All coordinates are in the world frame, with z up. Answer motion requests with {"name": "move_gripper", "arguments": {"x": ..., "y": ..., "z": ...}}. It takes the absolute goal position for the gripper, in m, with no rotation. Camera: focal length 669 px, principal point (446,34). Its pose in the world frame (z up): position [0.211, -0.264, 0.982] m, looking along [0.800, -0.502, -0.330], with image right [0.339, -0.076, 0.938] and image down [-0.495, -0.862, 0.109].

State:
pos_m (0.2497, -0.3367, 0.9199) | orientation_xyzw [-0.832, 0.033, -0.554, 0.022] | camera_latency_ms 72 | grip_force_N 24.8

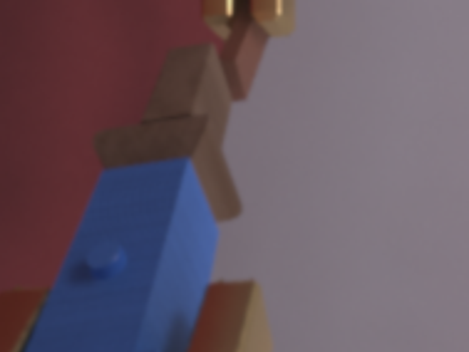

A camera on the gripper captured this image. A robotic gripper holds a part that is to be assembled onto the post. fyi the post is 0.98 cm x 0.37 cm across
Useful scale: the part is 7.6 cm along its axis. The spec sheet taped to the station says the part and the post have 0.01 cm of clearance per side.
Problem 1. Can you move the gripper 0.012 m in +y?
{"name": "move_gripper", "arguments": {"x": 0.2497, "y": -0.3247, "z": 0.9199}}

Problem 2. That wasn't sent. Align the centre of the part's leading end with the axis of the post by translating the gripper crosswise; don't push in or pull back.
{"name": "move_gripper", "arguments": {"x": 0.2515, "y": -0.3397, "z": 0.9243}}

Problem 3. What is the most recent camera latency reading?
72 ms
